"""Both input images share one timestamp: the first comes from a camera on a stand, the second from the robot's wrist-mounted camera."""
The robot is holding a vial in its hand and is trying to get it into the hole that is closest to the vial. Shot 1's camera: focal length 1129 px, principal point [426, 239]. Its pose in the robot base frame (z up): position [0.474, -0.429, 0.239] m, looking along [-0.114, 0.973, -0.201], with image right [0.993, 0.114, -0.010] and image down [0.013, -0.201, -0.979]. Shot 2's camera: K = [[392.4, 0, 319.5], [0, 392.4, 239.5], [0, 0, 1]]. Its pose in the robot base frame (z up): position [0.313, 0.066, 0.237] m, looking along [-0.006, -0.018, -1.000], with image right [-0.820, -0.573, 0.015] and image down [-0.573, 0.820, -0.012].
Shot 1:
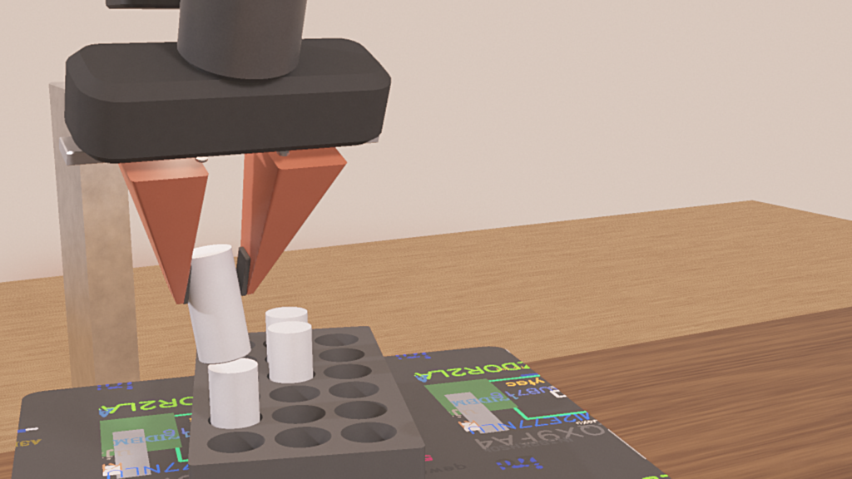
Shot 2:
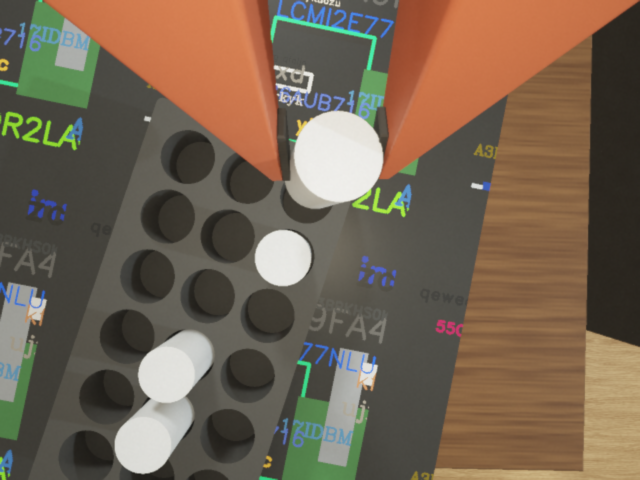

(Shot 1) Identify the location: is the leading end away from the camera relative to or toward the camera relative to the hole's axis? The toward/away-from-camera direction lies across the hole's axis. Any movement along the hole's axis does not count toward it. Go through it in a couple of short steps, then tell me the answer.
Leading end at [225, 356], hole at [236, 441]
Gap along the axis ≈ 42.2 mm
Pushed straight in, it lands at [229, 444]
Its miss has a component of 2.4 px toward the camera
Scale that way ≈ 0.81 px/mm
Offset = 2.4 / 0.81 = 3.0 mm
Final answer: Toward
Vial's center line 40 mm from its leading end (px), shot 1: [208, 271]
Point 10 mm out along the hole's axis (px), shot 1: [235, 421]
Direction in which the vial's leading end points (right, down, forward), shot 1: [0.14, 0.97, 0.21]
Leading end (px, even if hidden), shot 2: [315, 178]
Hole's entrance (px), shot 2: [307, 196]
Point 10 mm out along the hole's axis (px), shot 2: [306, 194]
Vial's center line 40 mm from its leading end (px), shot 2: [333, 162]
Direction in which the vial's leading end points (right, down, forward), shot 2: [-0.14, -0.04, 0.99]
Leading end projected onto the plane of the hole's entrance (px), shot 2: [314, 192]
